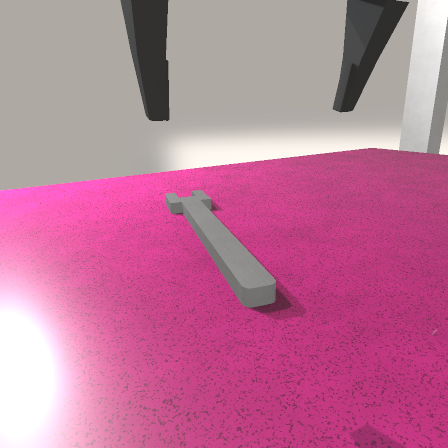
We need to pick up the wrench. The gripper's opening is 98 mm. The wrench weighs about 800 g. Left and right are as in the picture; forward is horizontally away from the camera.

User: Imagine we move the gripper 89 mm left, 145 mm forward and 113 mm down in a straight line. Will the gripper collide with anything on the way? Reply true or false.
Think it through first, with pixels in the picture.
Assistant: Path of the gripper's tip: [260, 114] to [160, 230]
Height above the table: 116 mm to 3 mm
After 183 mm, a finger hits the wrench at [213, 218].
Answer: true
